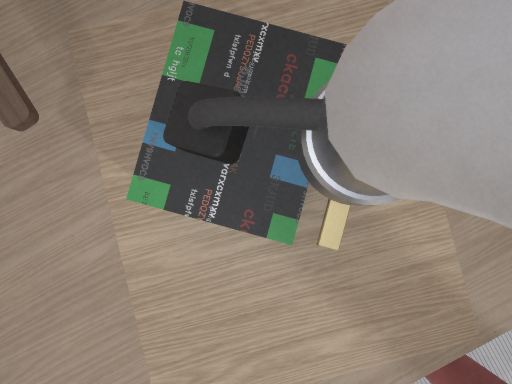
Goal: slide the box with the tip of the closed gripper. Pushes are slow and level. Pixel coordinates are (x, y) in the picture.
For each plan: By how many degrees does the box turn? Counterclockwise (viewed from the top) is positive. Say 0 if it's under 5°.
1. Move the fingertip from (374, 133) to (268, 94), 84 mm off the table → 14
